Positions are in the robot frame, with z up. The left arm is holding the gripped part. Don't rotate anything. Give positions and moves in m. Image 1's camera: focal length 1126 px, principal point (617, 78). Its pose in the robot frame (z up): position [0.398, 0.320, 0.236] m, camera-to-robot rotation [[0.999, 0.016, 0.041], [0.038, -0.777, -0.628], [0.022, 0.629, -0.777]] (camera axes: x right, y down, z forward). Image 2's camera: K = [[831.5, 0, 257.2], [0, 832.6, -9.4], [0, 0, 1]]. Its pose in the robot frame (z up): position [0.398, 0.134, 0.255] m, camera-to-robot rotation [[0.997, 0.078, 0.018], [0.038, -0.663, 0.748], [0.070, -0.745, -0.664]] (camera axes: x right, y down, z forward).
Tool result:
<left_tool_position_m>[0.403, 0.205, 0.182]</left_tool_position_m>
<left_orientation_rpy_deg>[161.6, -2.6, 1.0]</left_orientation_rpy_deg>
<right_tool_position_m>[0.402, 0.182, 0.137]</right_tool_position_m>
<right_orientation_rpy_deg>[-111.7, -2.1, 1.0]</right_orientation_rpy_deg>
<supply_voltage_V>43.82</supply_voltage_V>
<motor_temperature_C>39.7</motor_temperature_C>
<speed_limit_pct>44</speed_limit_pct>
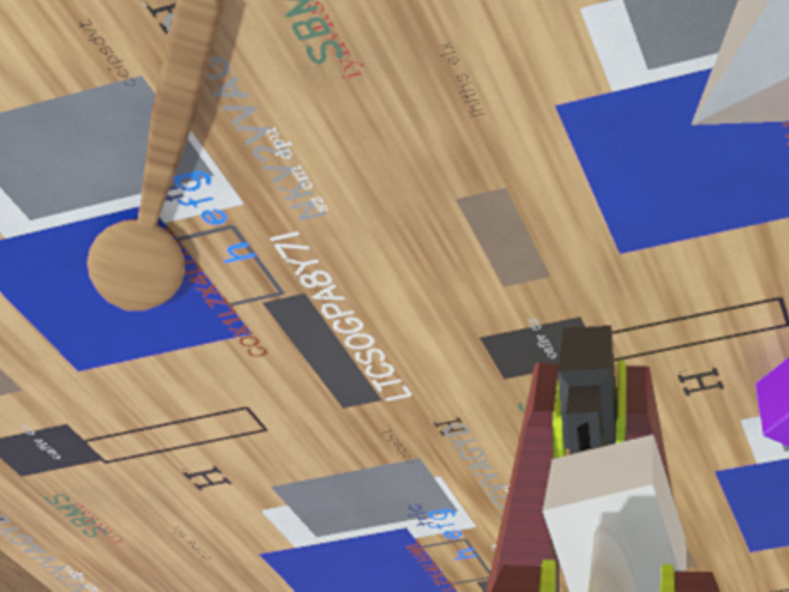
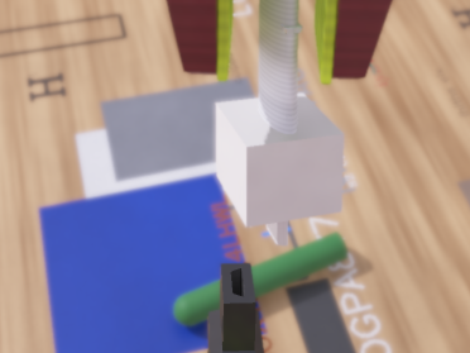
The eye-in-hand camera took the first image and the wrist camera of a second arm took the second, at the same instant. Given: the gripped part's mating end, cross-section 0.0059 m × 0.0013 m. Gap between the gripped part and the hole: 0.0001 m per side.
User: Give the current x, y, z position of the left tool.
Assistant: [0.403, 0.205, 0.182]
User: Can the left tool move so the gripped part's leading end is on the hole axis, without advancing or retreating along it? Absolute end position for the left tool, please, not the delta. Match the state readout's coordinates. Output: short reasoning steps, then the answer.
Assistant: Now at [0.403, 0.205, 0.182]
Move by [-0.005, -0.001, 0.000]
x: 0.403 - 0.005 = 0.398
y: 0.205 - 0.001 = 0.204
z: 0.182 + 0.000 = 0.182
So: [0.398, 0.204, 0.182]
